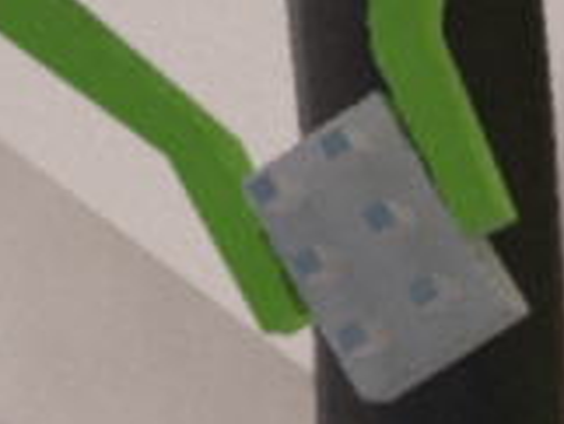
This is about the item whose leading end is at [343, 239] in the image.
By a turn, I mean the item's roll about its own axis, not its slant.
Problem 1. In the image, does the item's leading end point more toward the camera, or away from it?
Toward

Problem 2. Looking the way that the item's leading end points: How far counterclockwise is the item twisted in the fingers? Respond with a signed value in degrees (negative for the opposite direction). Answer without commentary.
-5

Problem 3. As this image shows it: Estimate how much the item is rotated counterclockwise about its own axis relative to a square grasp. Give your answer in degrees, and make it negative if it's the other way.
5

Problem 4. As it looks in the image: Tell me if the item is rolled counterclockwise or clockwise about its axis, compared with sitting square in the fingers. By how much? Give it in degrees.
Counterclockwise, 5°

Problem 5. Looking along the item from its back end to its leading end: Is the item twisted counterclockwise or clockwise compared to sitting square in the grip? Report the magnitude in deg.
Clockwise, 5°
